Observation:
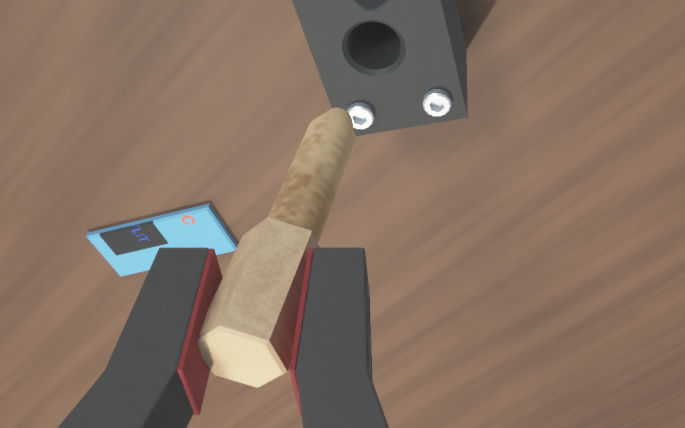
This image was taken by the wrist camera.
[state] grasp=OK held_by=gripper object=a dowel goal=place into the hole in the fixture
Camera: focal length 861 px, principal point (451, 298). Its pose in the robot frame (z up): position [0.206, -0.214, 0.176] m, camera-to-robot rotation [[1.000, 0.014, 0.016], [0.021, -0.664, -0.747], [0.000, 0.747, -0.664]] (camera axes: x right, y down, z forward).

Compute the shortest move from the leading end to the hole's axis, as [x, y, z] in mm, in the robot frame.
[5.0, 0.5, 0.0]

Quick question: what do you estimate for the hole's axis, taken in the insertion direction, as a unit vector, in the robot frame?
[0.00, 0.00, -1.00]

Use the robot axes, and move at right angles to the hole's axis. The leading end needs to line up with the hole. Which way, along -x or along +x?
+x

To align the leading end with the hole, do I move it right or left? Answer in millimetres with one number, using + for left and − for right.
-5

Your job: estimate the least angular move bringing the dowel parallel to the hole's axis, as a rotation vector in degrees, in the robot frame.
[0, 9, 0]

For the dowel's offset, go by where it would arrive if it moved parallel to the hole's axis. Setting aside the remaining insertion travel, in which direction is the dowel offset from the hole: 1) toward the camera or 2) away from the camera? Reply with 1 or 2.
2

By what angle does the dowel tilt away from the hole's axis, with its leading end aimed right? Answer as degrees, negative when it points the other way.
9.1
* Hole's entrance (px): (373, 48)
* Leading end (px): (339, 118)
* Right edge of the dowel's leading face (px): (352, 122)
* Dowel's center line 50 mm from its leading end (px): (252, 327)
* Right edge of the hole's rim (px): (400, 53)
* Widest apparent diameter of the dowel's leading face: 27 px
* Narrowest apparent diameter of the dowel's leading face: 20 px
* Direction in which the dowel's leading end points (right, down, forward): [0.16, -0.74, 0.66]
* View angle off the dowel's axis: 39.9 degrees
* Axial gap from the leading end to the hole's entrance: 22 mm
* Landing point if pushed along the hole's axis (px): (348, 50)
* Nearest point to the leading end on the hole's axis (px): (366, 117)
